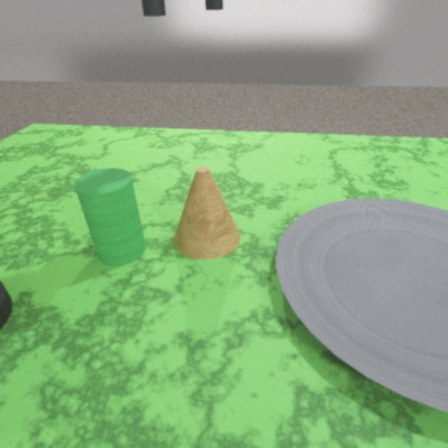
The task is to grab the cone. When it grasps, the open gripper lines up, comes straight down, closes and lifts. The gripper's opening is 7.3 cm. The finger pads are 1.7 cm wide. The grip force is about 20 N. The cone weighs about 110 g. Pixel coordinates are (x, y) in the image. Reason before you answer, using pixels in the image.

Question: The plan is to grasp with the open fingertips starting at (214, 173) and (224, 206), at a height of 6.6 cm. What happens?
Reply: Way in: clear.
The fingers overlap it by 2.0 cm from their tips.
They meet a corner or a slope.
That's too steep for friction to hold.
Answer: It slips out as the fingers close.
